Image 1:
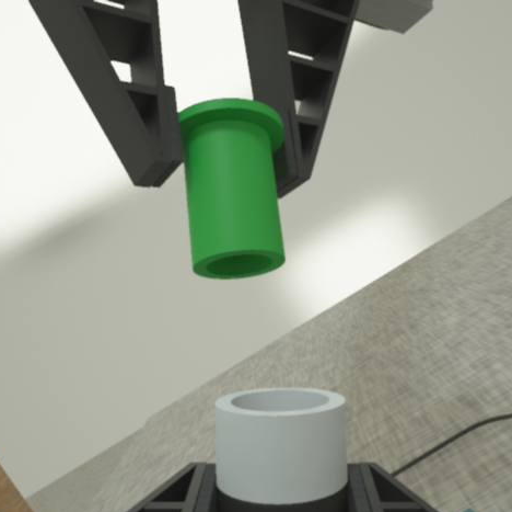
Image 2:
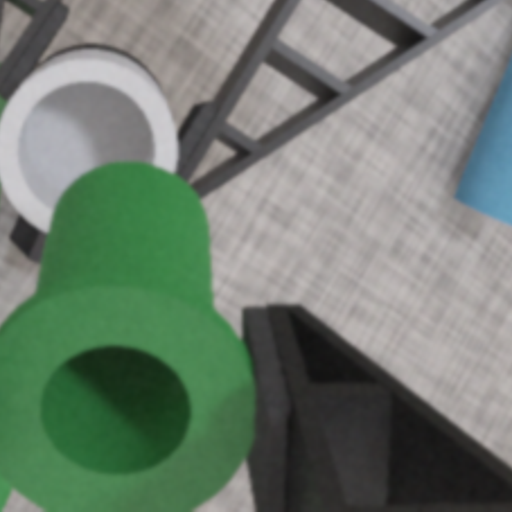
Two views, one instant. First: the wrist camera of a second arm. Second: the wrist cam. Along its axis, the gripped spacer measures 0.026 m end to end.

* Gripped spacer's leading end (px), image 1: (239, 265)
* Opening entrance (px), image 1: (280, 399)
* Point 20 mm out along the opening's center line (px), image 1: (277, 282)
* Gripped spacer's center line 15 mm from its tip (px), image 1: (231, 187)
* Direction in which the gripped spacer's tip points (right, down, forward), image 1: [0.13, 0.95, -0.28]
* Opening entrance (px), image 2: (86, 150)
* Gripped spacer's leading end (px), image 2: (129, 234)
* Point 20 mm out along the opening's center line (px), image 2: (81, 185)
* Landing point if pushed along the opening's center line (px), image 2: (127, 184)
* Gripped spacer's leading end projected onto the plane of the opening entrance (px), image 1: (242, 399)

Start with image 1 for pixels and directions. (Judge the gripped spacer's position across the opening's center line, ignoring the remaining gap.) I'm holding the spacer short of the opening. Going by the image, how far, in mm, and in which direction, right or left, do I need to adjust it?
6.5 mm, right

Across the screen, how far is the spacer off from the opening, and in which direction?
6.5 mm to the left

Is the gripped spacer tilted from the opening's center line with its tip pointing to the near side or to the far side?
Near side

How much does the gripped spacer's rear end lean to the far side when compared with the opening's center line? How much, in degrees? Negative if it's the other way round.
14.9

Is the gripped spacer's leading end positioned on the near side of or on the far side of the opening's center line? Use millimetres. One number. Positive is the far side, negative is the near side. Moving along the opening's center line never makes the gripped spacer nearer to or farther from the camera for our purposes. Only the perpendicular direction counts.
1.1

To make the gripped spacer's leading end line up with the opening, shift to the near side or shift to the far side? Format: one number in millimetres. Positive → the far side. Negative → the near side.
-1.1

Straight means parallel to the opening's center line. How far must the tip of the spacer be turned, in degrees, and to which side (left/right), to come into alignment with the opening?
5.3 degrees, left

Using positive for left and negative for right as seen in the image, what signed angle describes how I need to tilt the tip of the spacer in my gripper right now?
5.3°
